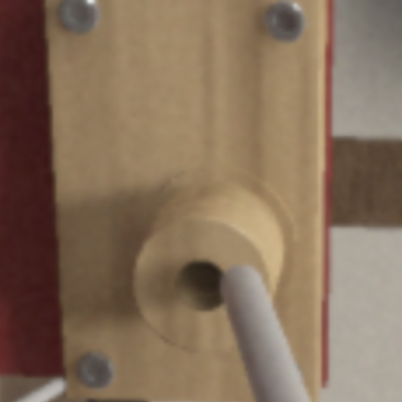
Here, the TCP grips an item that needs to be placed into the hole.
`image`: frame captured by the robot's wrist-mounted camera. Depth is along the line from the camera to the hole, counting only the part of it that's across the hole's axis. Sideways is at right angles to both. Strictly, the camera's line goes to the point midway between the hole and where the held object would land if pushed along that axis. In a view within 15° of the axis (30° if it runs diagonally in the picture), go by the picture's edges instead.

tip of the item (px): [241, 285]
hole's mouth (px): [202, 286]
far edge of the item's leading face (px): [234, 305]
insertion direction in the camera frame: [0.00, -0.43, 0.90]
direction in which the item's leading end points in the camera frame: [-0.20, -0.43, 0.88]
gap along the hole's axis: 6.8 mm
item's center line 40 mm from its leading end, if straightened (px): [209, 380]
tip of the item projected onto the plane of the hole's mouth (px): [245, 272]
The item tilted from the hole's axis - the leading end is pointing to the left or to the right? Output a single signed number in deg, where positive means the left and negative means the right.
11
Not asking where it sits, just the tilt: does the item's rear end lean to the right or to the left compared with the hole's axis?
right
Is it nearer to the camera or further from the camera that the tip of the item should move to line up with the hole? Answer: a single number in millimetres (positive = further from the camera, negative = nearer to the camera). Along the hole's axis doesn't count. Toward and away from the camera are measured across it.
4.4
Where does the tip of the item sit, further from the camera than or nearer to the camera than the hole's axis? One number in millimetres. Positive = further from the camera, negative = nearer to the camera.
-4.4
